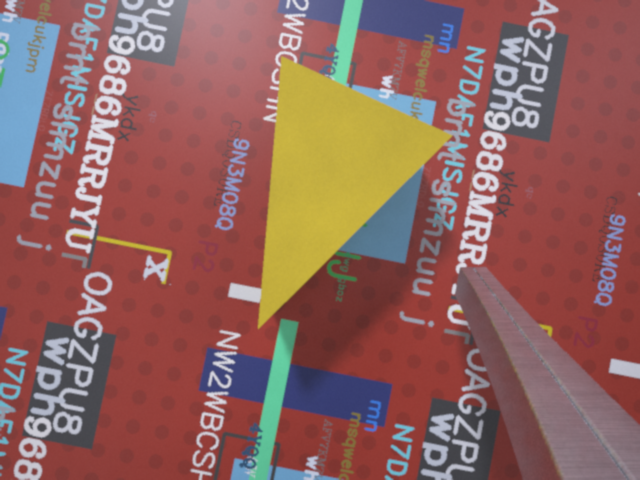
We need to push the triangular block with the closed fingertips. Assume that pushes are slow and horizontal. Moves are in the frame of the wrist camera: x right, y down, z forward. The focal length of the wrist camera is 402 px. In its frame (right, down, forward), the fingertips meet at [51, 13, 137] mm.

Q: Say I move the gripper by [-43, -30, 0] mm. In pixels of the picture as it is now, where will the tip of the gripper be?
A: [343, 191]

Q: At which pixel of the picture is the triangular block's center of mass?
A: [328, 183]

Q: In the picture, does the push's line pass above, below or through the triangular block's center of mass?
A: Through it

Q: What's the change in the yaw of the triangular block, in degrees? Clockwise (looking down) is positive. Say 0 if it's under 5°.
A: 0

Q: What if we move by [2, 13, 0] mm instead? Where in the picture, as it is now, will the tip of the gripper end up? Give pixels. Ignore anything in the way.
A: [475, 317]

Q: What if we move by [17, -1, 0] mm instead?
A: [520, 276]

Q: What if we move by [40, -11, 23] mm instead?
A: [548, 246]

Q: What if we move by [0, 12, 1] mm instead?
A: [467, 313]
